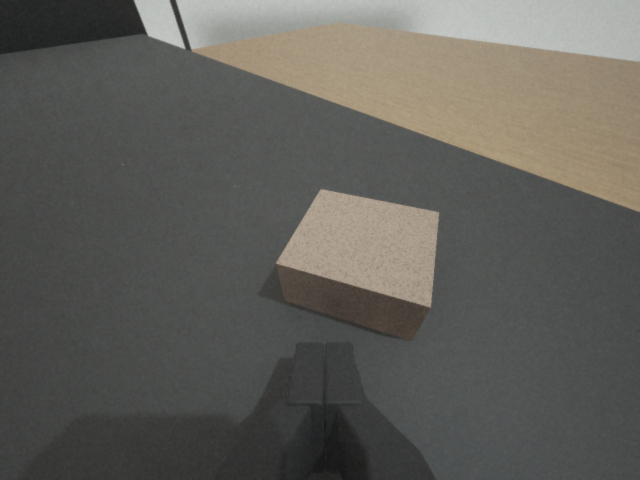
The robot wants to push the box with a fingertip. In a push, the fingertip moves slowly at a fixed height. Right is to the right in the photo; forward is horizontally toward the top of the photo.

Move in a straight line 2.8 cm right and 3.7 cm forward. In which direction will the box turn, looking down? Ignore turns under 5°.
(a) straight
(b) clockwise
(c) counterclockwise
c

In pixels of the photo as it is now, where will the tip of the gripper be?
[379, 290]

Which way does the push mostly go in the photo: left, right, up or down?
up

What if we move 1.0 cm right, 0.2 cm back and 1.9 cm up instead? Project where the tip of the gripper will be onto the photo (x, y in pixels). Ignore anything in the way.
[352, 356]

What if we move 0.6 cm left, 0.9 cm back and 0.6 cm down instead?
[310, 398]

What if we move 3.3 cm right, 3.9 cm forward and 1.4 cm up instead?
[393, 270]

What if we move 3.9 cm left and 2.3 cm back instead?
[215, 441]

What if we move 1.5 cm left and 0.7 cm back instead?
[285, 389]

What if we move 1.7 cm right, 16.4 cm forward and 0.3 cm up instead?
[342, 157]
